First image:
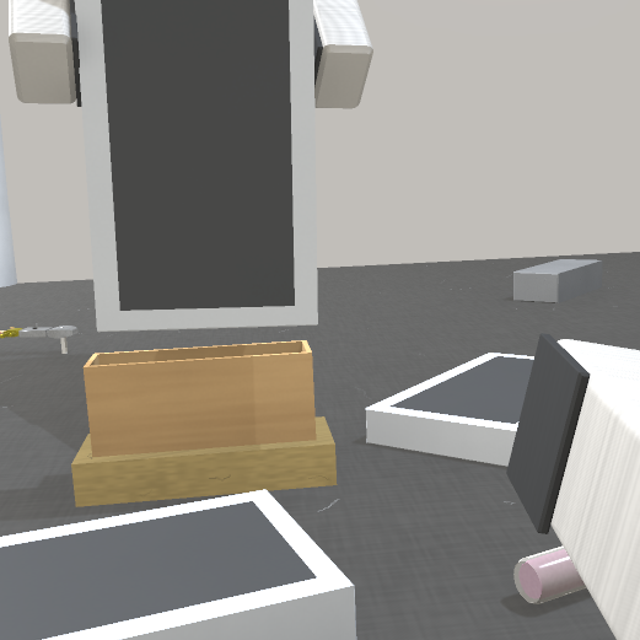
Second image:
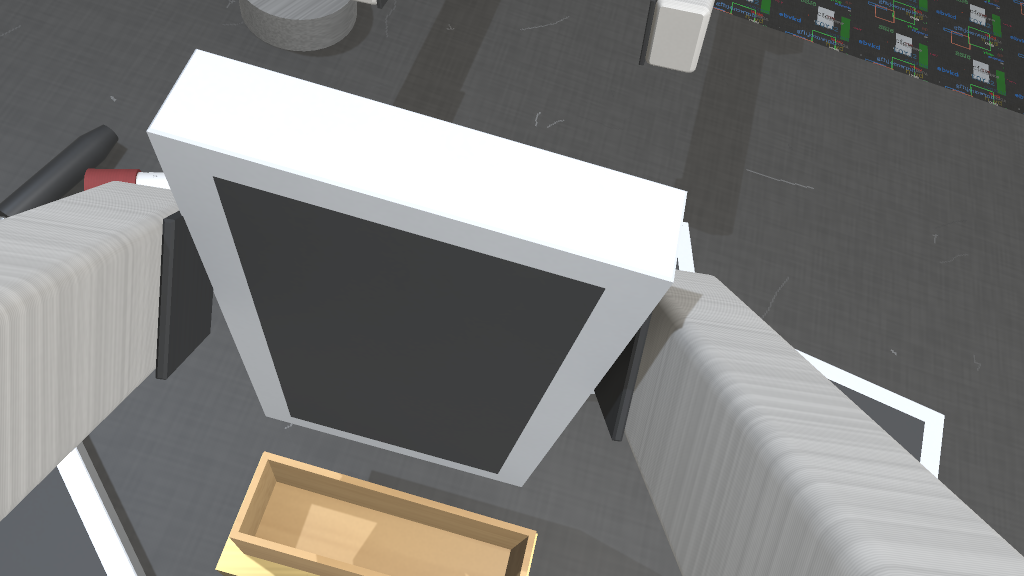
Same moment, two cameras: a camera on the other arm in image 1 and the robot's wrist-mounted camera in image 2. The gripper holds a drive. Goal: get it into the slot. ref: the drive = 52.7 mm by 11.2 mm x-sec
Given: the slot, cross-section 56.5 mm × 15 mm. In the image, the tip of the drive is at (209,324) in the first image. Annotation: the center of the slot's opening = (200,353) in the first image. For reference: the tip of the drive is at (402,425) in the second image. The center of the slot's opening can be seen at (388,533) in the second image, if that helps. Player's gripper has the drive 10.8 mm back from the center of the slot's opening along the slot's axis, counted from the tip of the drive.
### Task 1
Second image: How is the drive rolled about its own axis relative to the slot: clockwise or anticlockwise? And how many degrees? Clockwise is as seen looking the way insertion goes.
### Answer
Anticlockwise, 1 deg
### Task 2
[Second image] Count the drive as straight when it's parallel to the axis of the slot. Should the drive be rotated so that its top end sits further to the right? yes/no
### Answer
yes
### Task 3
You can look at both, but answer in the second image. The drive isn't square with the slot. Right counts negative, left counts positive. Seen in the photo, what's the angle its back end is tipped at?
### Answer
2°
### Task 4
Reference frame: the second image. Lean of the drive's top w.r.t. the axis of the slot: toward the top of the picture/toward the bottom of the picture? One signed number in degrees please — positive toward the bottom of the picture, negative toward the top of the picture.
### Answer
0
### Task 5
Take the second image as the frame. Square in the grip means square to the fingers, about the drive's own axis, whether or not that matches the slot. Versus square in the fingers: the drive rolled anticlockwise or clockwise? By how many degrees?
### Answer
Clockwise, 8 deg
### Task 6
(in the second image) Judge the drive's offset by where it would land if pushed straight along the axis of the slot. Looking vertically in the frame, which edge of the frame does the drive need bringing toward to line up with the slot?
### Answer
The bottom edge
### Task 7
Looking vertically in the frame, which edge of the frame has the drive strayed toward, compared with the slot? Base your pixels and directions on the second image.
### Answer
The top edge
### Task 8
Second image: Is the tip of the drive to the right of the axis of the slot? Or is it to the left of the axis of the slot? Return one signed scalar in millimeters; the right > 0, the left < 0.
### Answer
+1.0
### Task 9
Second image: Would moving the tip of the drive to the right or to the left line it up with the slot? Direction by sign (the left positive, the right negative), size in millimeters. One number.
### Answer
+1.0
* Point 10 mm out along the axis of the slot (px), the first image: (197,316)
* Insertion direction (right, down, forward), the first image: [0.04, 0.98, 0.21]
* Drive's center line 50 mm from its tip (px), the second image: (412,325)
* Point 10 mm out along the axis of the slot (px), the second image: (390,525)
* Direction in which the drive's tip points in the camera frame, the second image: [-0.15, 0.45, 0.88]
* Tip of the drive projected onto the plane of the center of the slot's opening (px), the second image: (399,440)
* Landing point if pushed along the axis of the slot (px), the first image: (212,367)
